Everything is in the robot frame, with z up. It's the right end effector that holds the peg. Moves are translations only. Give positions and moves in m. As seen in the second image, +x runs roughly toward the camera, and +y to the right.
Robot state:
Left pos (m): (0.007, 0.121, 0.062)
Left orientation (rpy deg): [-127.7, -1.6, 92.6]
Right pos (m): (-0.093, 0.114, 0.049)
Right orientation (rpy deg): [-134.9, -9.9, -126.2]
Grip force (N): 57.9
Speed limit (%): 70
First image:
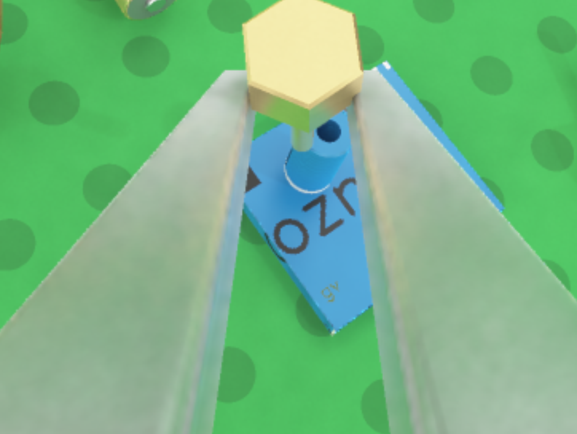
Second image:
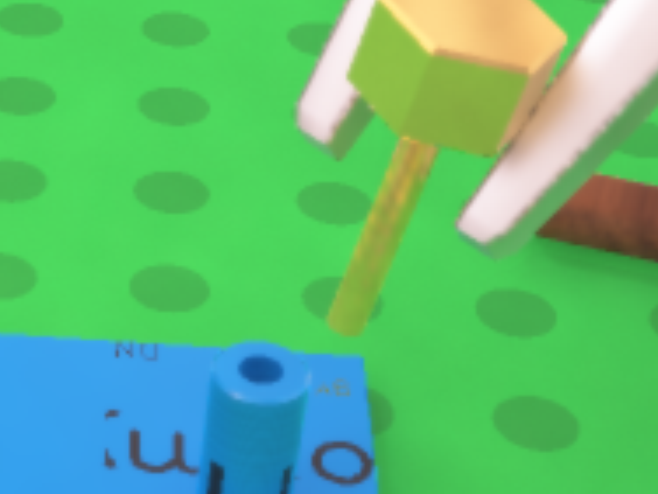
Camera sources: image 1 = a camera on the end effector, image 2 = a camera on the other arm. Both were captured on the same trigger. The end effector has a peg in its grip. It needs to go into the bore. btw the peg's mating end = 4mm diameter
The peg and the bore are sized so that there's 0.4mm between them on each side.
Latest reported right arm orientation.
[-134.9, -9.9, -126.2]
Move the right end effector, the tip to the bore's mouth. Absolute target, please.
(-0.092, 0.106, 0.043)
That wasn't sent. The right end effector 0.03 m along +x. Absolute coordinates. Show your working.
Now at (-0.093, 0.114, 0.049)
Move by (0.030, 0.000, 0.000)
x: -0.093 + 0.030 = -0.063
y: 0.114 + 0.000 = 0.114
z: 0.049 + 0.000 = 0.049
Answer: (-0.063, 0.114, 0.049)
